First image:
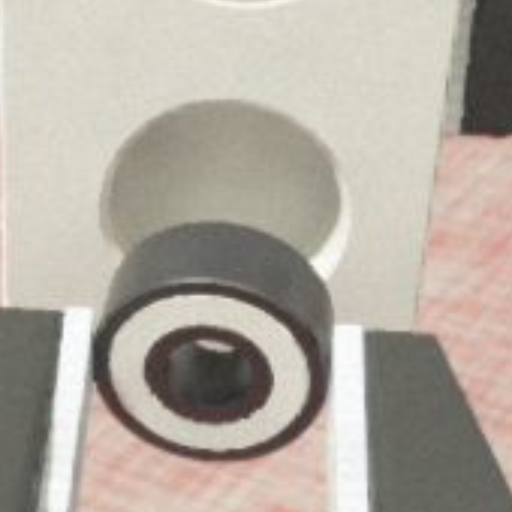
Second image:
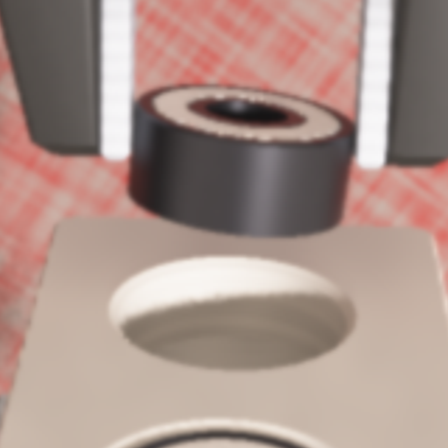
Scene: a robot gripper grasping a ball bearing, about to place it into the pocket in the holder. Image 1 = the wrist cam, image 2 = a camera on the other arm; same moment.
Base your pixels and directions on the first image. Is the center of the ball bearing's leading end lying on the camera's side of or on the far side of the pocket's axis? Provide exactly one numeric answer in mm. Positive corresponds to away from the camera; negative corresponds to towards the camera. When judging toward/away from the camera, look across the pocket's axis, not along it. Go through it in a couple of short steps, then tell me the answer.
The first image: leading end at (220, 316), pocket at (224, 214)
The second image: leading end at (235, 201), pocket at (232, 310)
Let g be the gap along the axis, d the offset away from the first image's camera, and s the offset to the right in the first image
s ≈ 0.0 mm
In the first image it looks 8.7 mm out along the axis: 0.47 g + 0.88 d = 8.7
In the second image it looks 9.7 mm out along the axis: 0.89 g + 0.45 d - 0.01 s = 9.7
Solving: g = 8.1 mm, d = 5.6 mm
Answer: 5.6
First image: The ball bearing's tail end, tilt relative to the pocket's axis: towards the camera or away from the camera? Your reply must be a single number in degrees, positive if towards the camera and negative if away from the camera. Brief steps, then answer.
Leading end at (220, 316)
10 mm back along its center line: (205, 391)
If it were straight, that would be at (216, 381)
The difference has a component of 10.9 px away from the camera
At about 10.25 px/mm, that's 10.9 / 10.25 = 1.1 mm
Its tail end leans asin(1.1 / 10) = 6° that way, so its leading end points towards the camera
Answer: -6
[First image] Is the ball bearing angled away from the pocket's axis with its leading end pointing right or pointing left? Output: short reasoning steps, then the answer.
Leading end at (220, 316)
10 mm back along its center line: (205, 391)
If it were straight, that would be at (216, 381)
The difference has a component of 11.1 px left
At about 12.38 px/mm, that's 11.1 / 12.38 = 0.9 mm
Its tail end leans asin(0.9 / 10) = 5° that way, so its leading end points right
Answer: right
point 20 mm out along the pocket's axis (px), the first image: (218, 336)
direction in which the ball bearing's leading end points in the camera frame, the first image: [0.12, -0.63, 0.77]
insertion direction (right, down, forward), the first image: [0.03, -0.55, 0.84]
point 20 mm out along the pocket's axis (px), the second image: (240, 93)
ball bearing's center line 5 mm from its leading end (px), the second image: (242, 146)
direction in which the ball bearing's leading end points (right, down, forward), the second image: [-0.11, 0.89, 0.45]
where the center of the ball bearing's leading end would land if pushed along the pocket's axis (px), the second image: (232, 283)
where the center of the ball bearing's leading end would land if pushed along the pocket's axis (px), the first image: (222, 268)
